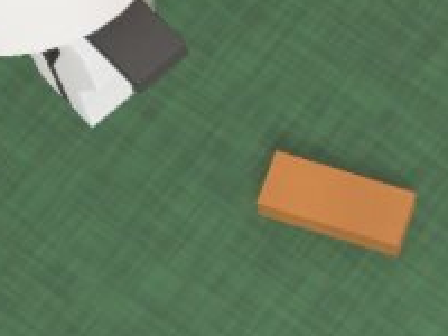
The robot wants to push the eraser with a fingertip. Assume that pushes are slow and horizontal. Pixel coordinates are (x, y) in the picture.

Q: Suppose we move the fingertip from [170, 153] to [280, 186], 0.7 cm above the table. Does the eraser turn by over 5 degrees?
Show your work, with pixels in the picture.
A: In the picture, it goes mostly right.
The center of mass is at [336, 203].
The push's line passes through the center of mass.
Pushing right, through the center of mass, slides it with almost no turn.
Answer: No
